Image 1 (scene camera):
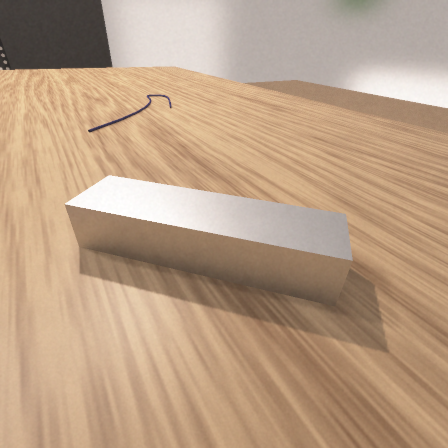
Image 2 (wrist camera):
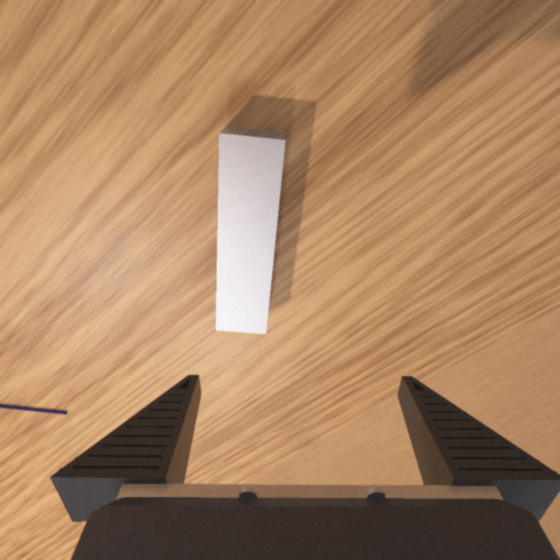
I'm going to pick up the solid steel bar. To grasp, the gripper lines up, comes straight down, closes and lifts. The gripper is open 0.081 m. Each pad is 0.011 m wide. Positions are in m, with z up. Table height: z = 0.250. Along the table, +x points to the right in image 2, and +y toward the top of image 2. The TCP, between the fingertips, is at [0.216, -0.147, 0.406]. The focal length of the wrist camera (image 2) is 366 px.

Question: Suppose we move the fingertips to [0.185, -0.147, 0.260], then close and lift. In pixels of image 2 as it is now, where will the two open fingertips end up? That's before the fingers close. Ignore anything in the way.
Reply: [196, 239] and [303, 240]

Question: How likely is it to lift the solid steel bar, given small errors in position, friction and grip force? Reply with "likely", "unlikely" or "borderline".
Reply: likely
